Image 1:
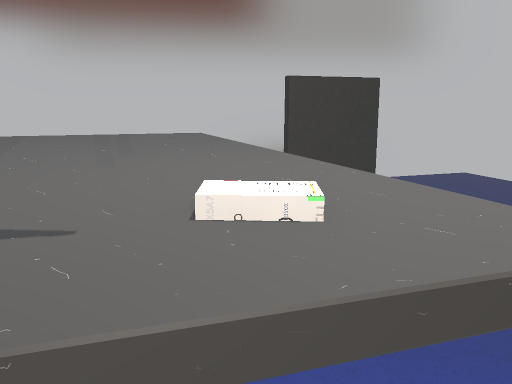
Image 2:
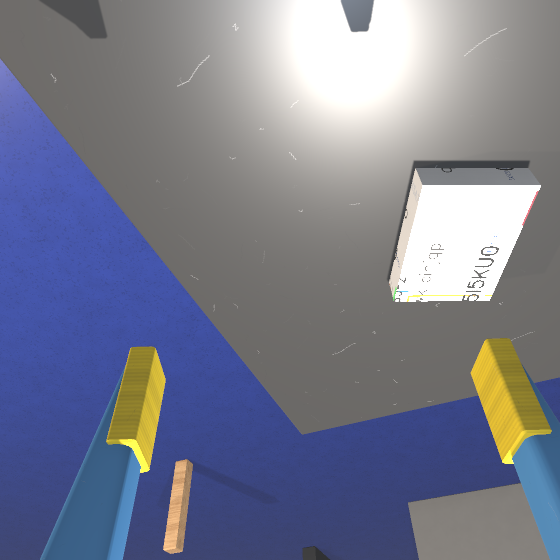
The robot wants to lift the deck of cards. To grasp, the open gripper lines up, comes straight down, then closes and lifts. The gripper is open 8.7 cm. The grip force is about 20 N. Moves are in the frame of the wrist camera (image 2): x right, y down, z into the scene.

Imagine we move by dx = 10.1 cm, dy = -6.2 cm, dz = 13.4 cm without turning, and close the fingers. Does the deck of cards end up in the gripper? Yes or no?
Yes

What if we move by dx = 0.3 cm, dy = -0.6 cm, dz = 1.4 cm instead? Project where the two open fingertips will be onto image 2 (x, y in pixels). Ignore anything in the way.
[182, 334] and [469, 327]

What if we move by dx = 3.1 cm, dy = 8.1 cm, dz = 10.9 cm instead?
[275, 487] and [449, 483]

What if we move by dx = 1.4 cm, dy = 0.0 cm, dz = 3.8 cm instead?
[227, 344] and [472, 339]

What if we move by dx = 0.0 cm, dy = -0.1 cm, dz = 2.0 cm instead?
[176, 348] and [450, 342]
